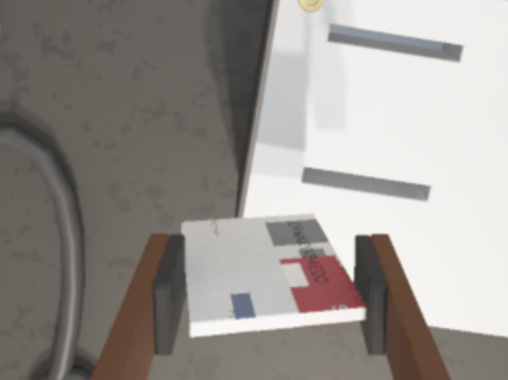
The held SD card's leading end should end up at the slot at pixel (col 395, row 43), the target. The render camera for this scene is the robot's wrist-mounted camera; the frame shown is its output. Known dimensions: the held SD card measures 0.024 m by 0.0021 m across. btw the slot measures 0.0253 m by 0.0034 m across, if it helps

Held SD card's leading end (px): (248, 222)
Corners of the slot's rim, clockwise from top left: (330, 23), (464, 45), (459, 62), (327, 41)
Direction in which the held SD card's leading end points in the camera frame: [-0.16, -0.19, 0.97]
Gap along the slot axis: 0.010 m
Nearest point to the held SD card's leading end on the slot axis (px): (407, 52)
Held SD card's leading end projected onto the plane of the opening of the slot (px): (249, 200)

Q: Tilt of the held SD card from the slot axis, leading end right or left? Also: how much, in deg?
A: Left, 9°

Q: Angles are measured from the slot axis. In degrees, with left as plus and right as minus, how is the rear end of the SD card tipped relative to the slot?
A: -9°

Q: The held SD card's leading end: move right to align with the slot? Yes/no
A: Yes

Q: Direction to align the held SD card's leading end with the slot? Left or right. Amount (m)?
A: Right, 0.035 m

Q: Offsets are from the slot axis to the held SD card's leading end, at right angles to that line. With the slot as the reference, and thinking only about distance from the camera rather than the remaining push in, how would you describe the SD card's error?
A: Further from the camera than the target

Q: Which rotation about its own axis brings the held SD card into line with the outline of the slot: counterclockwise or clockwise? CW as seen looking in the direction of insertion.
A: Clockwise

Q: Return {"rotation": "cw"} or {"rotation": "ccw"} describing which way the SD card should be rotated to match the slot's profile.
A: {"rotation": "cw"}
